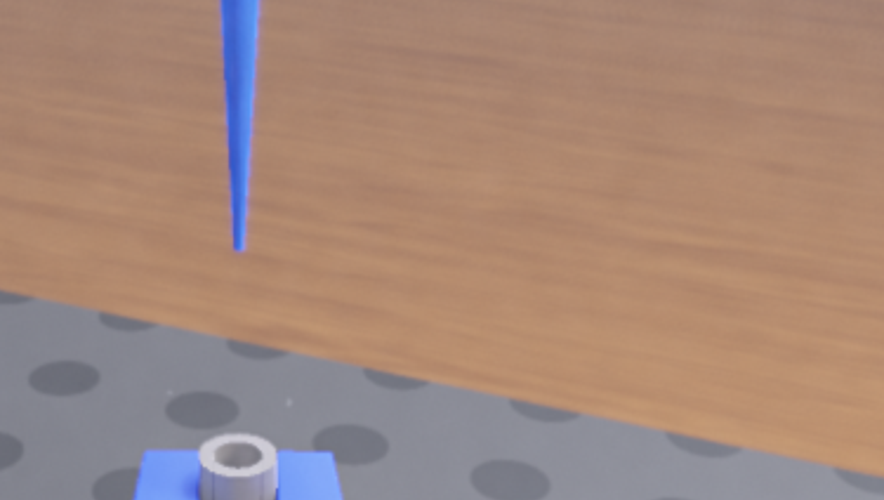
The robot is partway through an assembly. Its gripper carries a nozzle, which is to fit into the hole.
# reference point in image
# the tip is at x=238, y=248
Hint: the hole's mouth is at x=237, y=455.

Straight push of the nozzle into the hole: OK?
Yes. It's lined up and straight, so push it straight in.

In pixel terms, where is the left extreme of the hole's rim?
x=212, y=455

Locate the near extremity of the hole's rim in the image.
x=237, y=468

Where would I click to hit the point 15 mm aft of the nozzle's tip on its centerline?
x=239, y=122

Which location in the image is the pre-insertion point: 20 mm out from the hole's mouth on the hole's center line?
x=238, y=314

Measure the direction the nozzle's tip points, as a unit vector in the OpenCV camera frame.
[0.00, 0.83, 0.56]

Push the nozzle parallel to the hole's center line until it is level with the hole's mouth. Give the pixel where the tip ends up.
x=237, y=455

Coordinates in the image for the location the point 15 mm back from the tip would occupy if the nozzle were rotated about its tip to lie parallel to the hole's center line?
x=239, y=122
